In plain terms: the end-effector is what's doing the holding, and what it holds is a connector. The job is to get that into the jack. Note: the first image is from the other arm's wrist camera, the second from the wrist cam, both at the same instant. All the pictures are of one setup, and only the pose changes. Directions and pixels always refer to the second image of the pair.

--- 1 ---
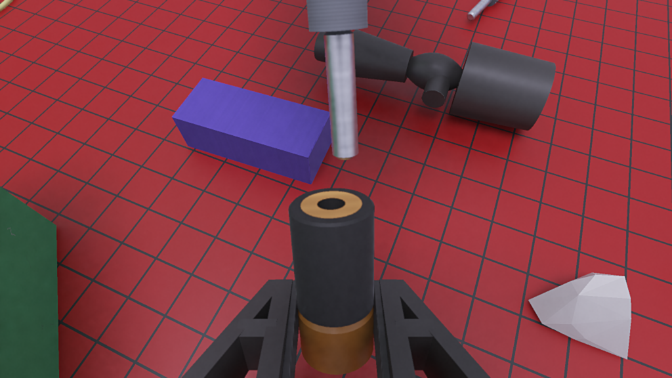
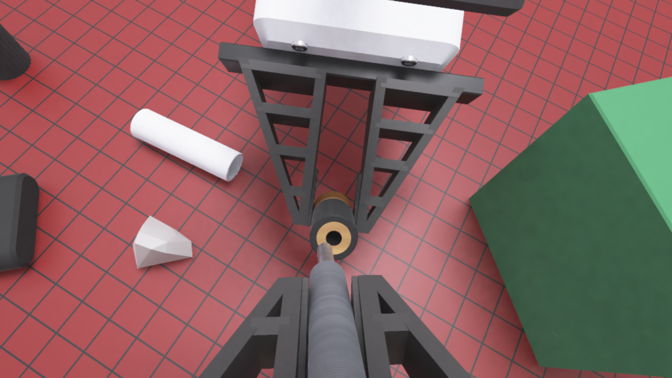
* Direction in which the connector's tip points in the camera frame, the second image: [-0.06, -0.19, 0.98]

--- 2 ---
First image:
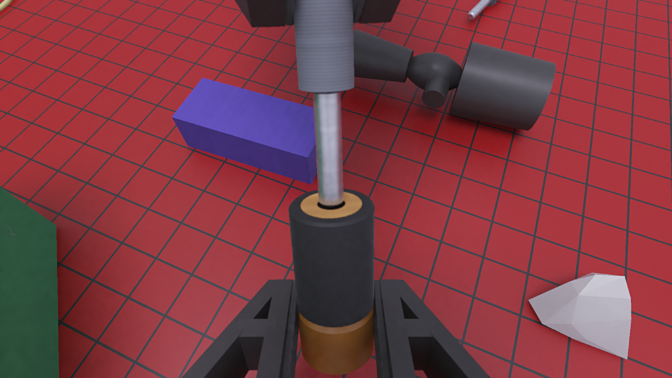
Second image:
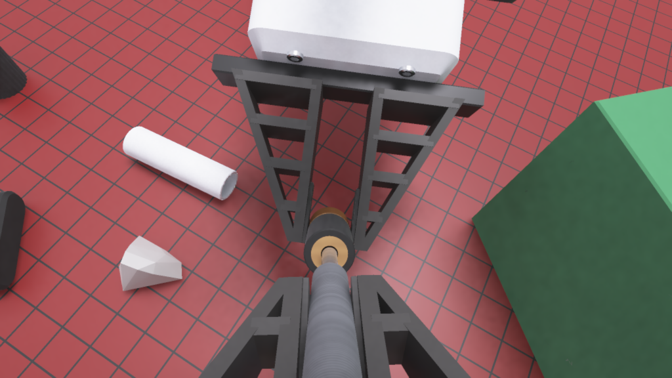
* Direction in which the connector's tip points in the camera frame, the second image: [-0.02, -0.14, 0.99]

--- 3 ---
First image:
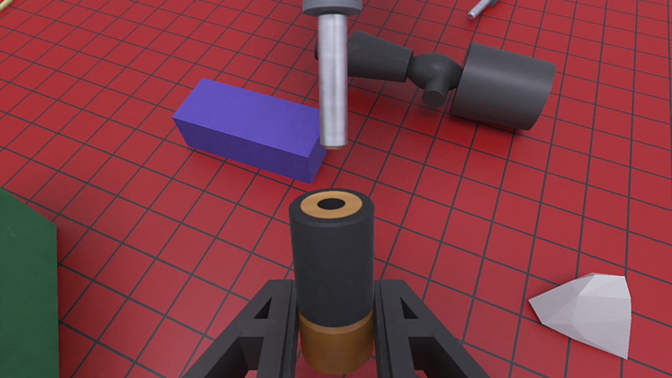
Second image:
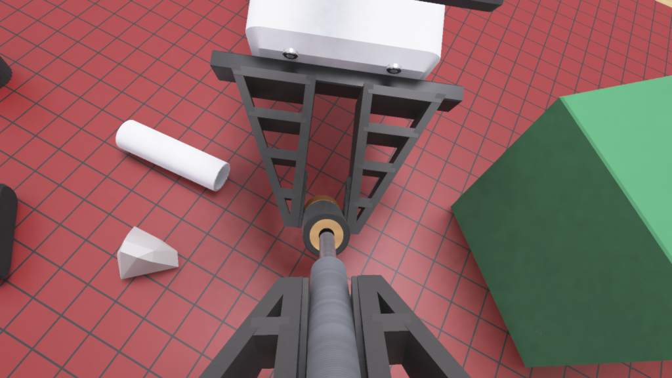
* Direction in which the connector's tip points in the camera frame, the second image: [-0.04, -0.29, 0.95]

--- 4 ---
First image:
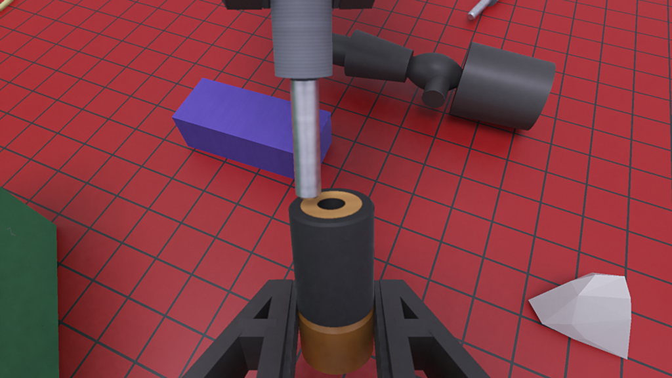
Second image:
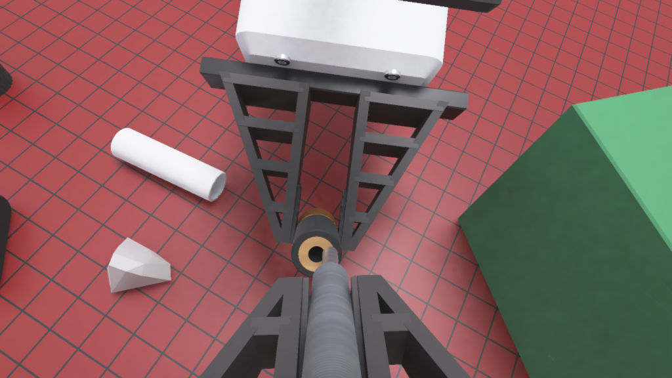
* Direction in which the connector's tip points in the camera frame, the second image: [-0.02, -0.15, 0.99]

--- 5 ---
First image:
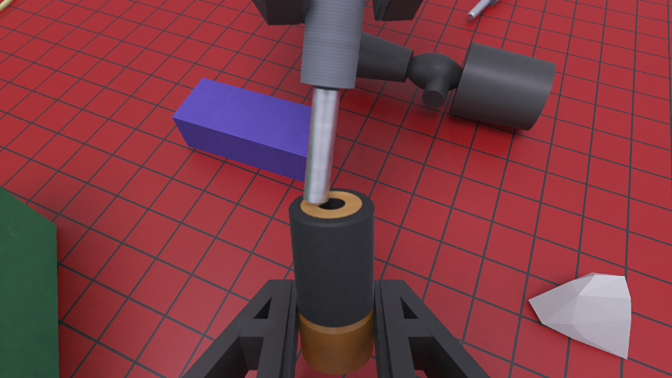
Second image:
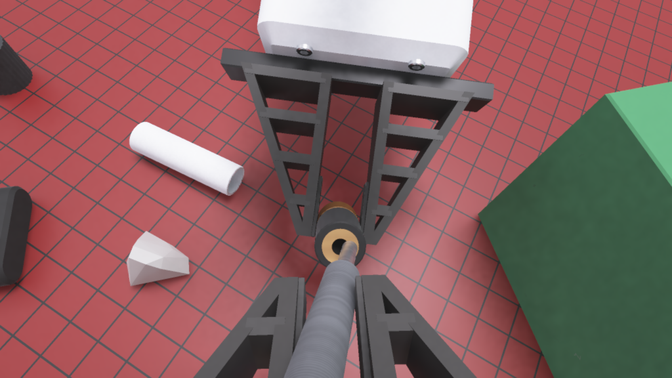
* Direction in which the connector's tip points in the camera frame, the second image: [0.13, -0.21, 0.97]
